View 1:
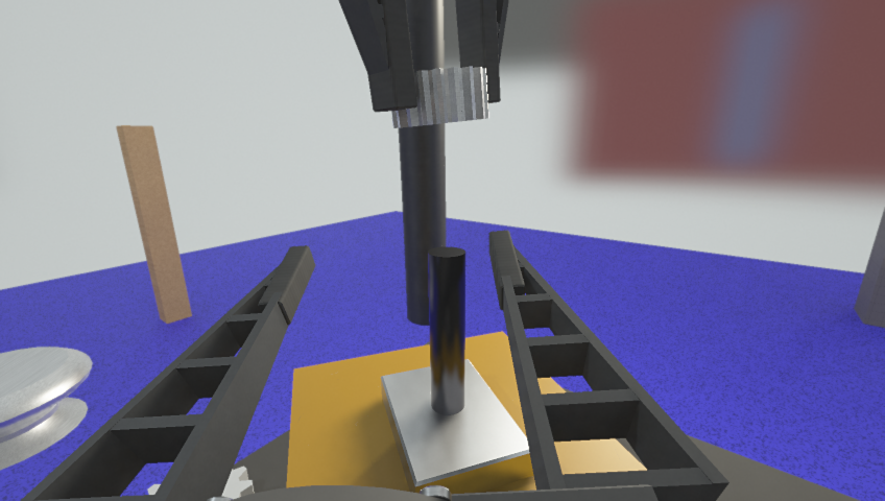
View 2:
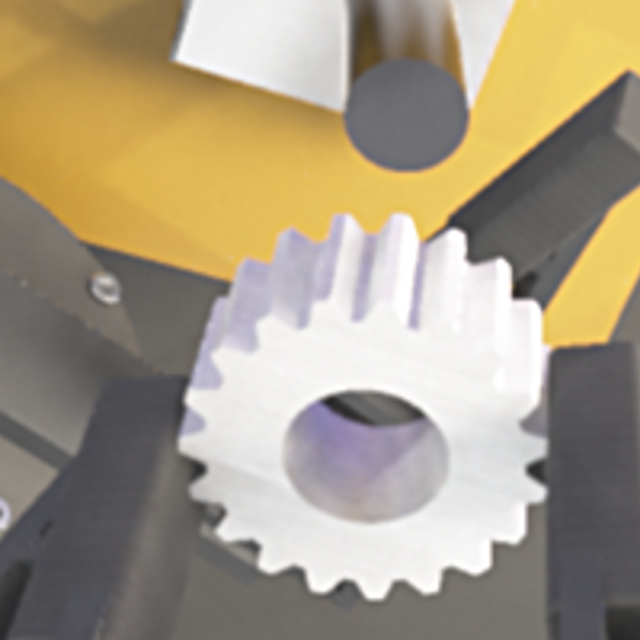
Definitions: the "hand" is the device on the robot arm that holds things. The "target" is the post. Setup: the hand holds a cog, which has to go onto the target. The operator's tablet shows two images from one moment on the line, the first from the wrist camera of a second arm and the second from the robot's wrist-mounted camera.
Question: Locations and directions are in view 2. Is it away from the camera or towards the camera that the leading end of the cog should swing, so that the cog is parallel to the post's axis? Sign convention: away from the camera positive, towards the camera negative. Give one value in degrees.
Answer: -1
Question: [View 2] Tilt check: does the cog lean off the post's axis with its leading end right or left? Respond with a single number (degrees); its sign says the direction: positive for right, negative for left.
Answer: 6
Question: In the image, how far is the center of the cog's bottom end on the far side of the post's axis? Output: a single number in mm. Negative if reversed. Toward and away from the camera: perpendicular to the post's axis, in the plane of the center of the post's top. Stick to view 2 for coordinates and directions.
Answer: 2.3
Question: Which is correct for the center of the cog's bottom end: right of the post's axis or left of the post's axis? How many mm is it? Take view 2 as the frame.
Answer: 4.0 mm left
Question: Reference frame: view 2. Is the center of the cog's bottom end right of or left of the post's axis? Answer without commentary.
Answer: left
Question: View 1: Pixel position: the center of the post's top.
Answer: [446, 251]
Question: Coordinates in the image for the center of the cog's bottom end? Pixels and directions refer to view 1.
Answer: [440, 123]
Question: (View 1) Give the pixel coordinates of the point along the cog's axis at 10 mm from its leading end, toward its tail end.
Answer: [437, 89]
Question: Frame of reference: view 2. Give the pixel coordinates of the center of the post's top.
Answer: [406, 116]
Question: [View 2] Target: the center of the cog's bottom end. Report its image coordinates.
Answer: [379, 363]
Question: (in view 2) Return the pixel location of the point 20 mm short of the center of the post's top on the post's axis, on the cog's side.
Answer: [413, 208]
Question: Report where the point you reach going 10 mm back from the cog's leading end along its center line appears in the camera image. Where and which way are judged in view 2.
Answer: [369, 429]
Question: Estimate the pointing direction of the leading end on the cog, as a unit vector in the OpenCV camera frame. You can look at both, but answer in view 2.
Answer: [-0.01, -0.58, 0.82]
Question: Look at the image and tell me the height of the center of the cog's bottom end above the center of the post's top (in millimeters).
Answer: 43.5
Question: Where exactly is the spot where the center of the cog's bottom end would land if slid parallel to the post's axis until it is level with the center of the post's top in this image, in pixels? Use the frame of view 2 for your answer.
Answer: [371, 137]
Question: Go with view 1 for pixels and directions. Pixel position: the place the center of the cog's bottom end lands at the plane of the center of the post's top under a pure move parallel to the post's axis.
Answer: [442, 255]
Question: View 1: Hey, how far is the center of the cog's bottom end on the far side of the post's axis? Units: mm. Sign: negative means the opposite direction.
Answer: -4.3
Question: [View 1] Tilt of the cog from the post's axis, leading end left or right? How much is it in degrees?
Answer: 5° right
